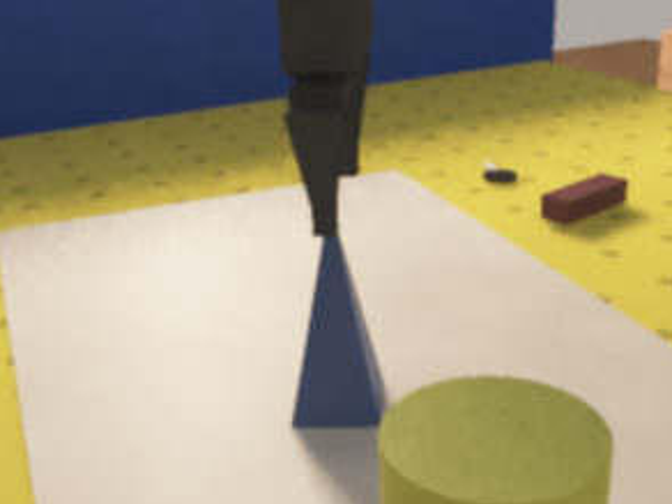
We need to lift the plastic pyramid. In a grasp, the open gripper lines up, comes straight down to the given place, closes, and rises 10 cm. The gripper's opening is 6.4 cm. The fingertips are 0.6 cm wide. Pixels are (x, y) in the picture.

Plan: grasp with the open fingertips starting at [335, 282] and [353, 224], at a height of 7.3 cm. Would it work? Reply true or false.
true
